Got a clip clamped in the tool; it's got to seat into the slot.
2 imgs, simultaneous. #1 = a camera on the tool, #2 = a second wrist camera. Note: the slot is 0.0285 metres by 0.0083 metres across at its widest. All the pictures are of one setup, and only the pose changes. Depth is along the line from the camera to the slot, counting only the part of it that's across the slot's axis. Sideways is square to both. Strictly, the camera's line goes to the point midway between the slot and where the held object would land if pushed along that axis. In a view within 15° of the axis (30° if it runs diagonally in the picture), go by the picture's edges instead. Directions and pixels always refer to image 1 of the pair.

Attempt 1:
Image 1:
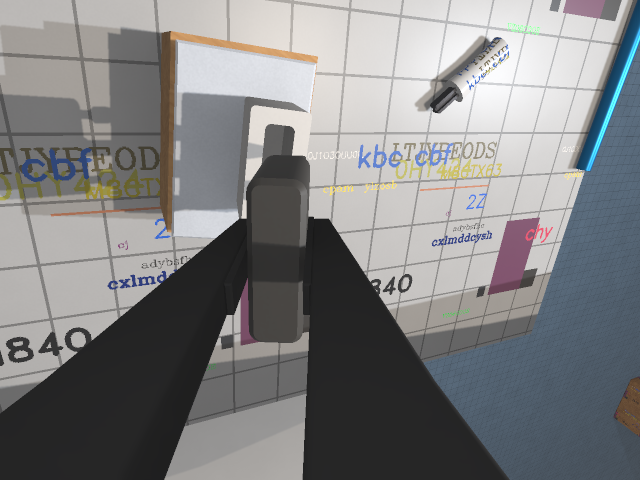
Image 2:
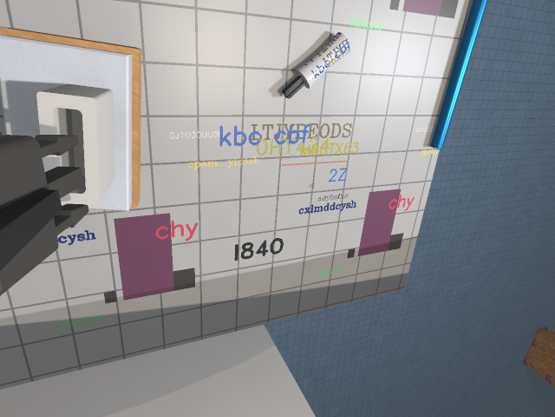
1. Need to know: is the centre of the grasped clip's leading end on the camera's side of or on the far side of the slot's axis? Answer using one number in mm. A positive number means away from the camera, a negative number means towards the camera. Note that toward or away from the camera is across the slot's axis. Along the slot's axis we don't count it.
+4.9
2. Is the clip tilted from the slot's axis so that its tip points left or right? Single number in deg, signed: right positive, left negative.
+10.6
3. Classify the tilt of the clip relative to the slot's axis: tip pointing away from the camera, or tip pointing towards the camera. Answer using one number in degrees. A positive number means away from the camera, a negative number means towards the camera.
+7.5
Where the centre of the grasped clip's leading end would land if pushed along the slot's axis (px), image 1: [285, 189]
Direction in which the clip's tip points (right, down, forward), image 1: [0.00, -0.36, 0.93]

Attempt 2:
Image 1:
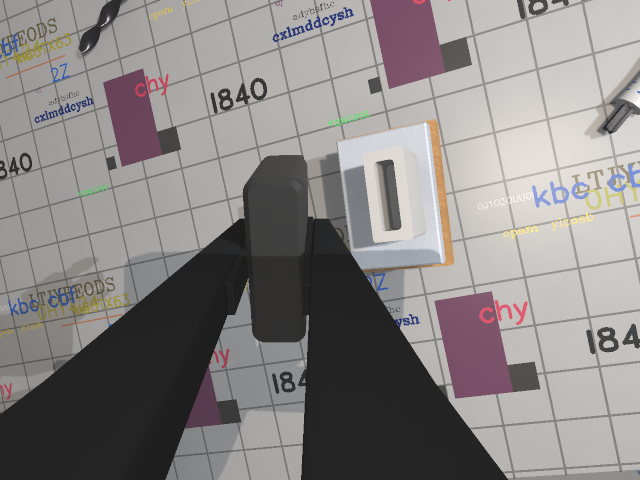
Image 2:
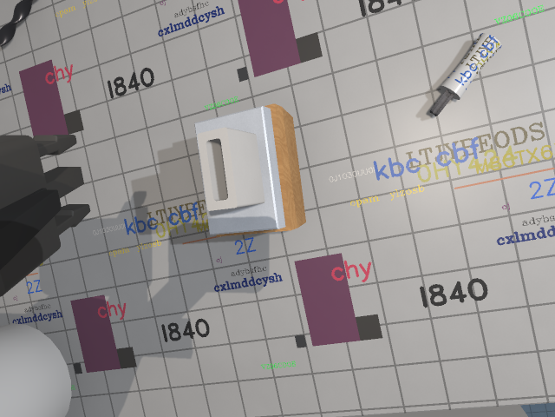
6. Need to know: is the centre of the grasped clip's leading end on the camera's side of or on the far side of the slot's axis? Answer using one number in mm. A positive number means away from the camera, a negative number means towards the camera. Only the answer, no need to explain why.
+8.0
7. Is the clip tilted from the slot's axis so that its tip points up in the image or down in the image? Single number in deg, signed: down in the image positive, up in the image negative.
-15.2
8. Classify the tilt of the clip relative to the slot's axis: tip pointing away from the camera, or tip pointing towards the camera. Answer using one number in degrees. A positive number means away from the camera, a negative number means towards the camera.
+24.5
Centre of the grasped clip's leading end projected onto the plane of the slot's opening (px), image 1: [368, 201]
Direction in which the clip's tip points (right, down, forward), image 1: [0.00, -0.36, 0.93]
